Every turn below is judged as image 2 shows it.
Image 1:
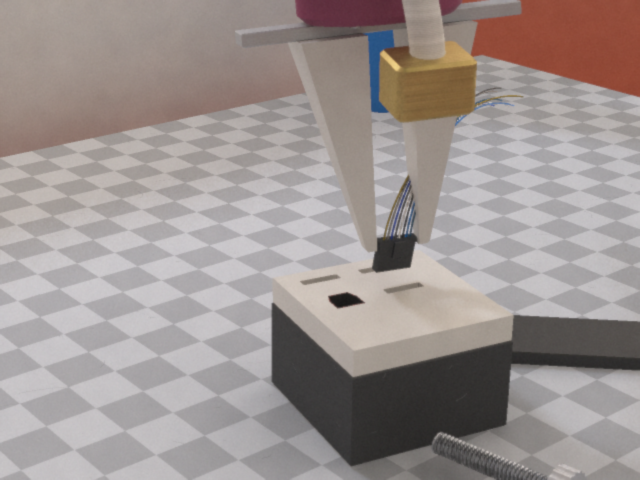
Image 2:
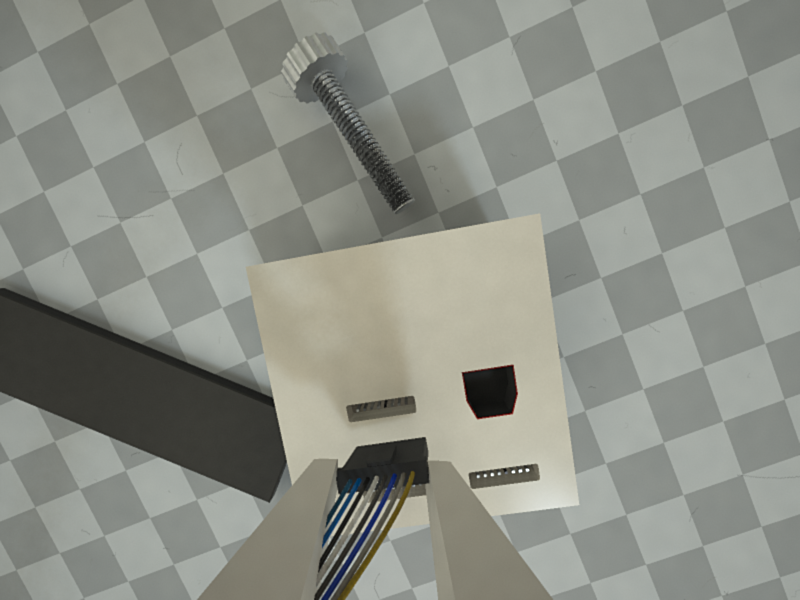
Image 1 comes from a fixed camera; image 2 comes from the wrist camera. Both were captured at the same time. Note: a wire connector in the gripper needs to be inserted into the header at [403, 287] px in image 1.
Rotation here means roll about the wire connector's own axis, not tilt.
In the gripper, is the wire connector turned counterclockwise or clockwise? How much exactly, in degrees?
counterclockwise, 12°
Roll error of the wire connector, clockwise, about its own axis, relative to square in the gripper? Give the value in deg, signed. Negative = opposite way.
-12
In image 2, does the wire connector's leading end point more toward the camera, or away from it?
away
